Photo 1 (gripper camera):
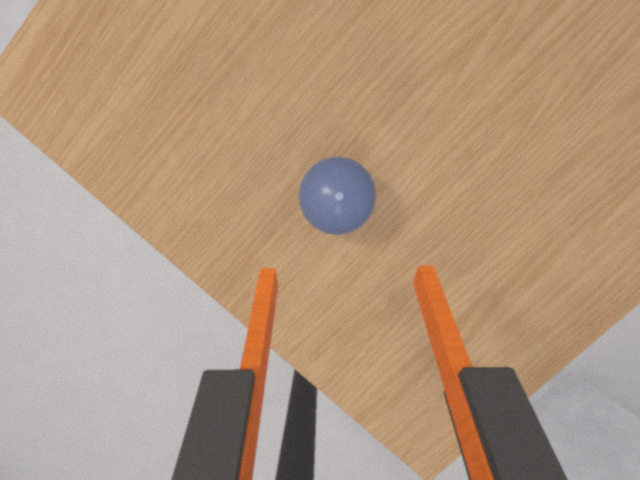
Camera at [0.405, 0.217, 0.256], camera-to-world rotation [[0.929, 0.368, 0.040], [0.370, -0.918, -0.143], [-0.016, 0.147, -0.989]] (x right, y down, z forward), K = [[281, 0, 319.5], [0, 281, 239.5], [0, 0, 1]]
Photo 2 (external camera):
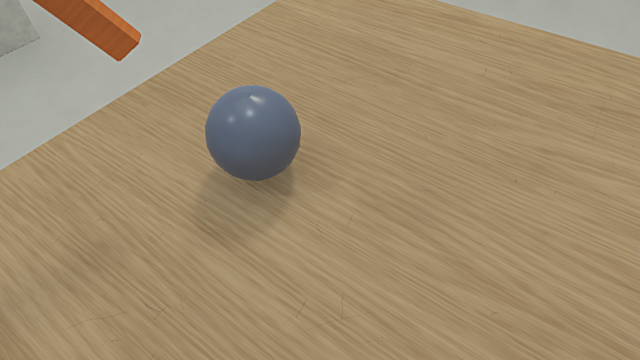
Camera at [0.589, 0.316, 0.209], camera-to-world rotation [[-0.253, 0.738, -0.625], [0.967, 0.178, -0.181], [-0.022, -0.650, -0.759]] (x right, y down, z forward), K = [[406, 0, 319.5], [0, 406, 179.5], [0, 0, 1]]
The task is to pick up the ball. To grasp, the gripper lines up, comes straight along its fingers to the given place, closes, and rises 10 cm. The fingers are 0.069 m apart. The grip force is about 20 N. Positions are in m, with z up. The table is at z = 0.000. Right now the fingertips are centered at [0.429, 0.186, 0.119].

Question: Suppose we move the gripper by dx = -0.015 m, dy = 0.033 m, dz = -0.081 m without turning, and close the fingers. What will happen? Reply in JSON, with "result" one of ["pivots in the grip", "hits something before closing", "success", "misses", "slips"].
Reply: {"result": "success"}

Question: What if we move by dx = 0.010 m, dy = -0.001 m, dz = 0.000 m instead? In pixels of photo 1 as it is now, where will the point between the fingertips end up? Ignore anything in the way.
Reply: [364, 283]

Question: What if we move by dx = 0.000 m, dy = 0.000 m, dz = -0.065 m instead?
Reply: [339, 250]
